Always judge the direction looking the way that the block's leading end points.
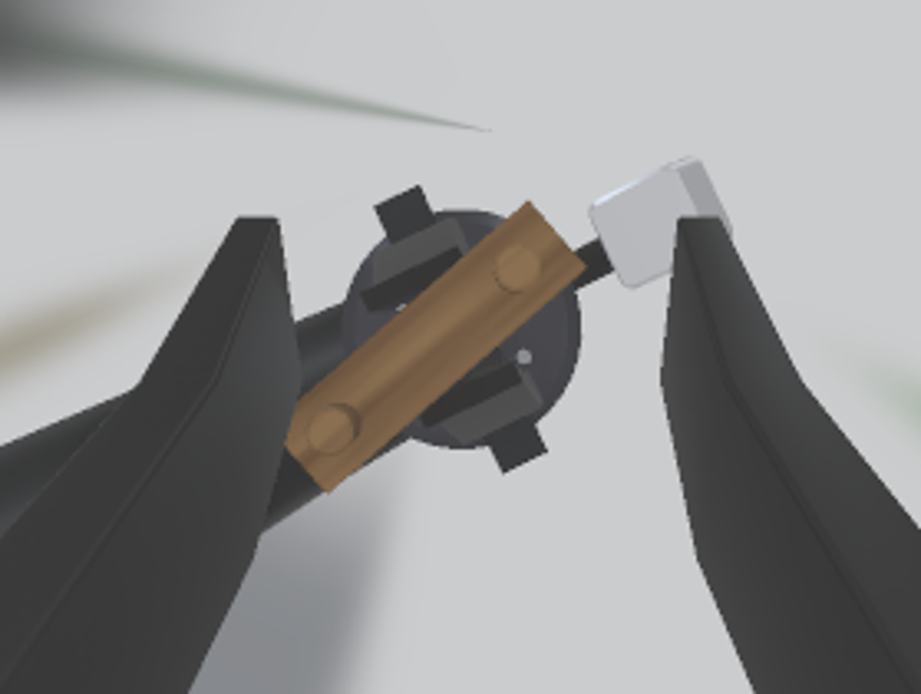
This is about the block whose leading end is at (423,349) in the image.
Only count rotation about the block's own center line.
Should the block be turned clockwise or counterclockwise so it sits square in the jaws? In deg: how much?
Counterclockwise, 15 deg

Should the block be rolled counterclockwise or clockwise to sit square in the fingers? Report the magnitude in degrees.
Counterclockwise, 15 deg
